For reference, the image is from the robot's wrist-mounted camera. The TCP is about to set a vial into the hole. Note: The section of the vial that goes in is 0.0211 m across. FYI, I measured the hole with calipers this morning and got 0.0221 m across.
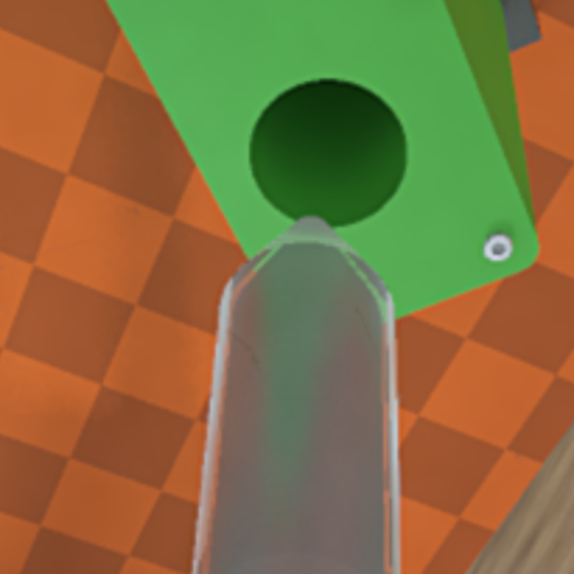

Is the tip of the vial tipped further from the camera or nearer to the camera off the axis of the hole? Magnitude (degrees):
0 deg
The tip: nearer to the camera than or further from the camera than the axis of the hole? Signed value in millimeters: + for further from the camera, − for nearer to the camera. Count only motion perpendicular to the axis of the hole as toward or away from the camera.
-1.7
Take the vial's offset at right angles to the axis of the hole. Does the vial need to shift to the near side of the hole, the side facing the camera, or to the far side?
far
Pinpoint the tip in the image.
[310, 235]
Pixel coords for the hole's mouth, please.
[328, 155]
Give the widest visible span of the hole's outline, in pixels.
159 px
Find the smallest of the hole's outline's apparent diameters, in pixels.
148 px
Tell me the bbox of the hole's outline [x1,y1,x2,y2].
[249, 78, 407, 227]
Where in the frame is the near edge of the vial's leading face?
[310, 216]
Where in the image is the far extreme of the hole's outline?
[326, 227]
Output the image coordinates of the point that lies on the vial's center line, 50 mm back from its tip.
[300, 485]
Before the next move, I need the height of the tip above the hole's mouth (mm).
23.5 mm
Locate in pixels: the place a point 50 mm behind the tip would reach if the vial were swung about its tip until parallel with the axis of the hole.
[304, 483]
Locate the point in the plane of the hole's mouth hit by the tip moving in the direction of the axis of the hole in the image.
[312, 144]
